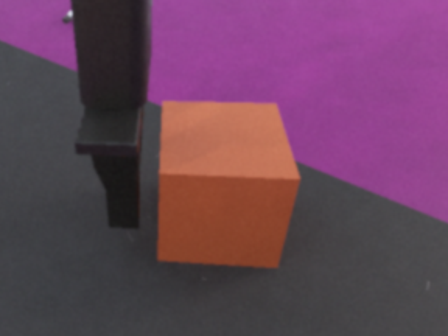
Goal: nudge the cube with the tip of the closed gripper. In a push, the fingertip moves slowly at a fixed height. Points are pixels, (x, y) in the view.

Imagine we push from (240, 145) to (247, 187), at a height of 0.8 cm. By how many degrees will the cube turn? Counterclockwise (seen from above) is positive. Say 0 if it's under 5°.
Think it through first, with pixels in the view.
In the view, it goes mostly down.
The center of mass is at (217, 181). Projected to the push's height, it's at (214, 210).
The push's line passes right of the center of mass.
Pushing down, right of the center of mass, turns it clockwise.
Answer: -24
